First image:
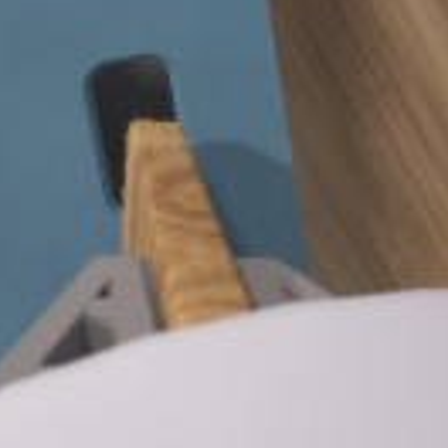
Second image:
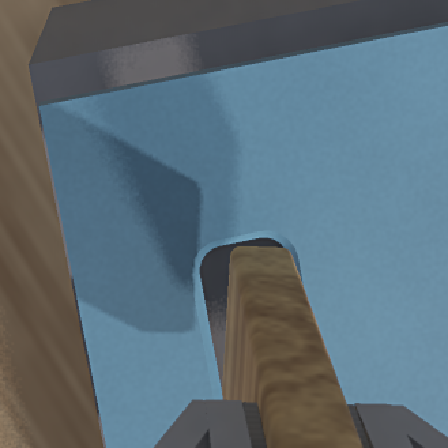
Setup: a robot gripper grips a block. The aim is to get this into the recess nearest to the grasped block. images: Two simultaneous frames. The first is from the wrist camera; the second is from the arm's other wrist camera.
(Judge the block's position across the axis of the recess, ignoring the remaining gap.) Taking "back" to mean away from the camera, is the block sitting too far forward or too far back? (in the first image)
too far back

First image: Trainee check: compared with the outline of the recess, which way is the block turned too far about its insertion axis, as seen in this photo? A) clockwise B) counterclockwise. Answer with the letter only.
A

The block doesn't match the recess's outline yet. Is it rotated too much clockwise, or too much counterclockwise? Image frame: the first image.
It's rotated too much clockwise.

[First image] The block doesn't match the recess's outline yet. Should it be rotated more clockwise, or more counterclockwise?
It should be rotated more counterclockwise.
